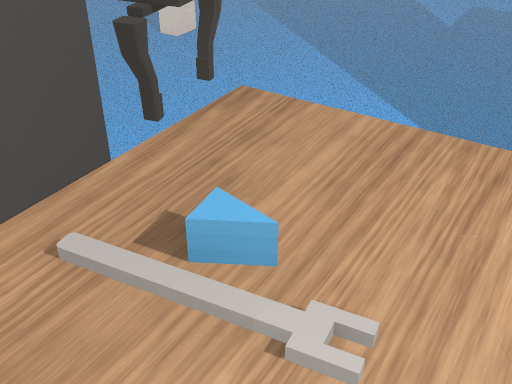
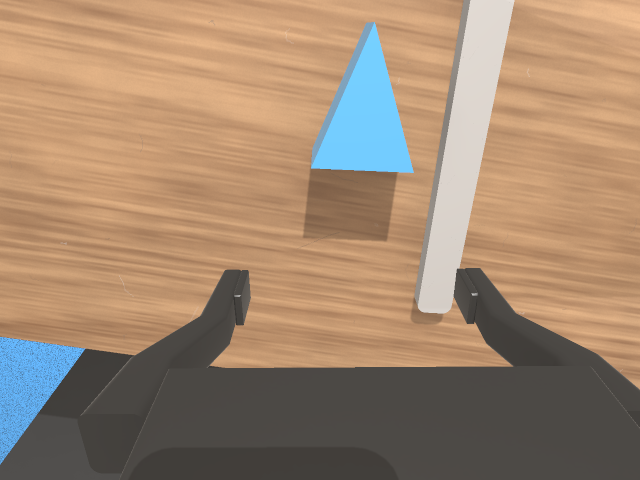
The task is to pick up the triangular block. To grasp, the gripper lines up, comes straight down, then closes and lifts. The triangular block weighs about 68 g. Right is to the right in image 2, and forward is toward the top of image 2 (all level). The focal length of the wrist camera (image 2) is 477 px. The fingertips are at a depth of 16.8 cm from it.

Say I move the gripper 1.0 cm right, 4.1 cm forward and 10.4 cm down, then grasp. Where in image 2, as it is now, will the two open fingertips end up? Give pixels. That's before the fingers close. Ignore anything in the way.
(292, 114) and (431, 113)

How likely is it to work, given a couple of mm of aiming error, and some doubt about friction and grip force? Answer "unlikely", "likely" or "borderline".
likely

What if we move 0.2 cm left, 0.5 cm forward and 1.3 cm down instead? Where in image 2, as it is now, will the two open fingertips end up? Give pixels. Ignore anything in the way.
(248, 255) and (442, 253)

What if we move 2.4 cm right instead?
(318, 284) and (523, 282)

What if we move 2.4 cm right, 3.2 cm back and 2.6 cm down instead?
(318, 319) and (485, 318)

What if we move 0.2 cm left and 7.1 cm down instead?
(265, 212) and (413, 211)
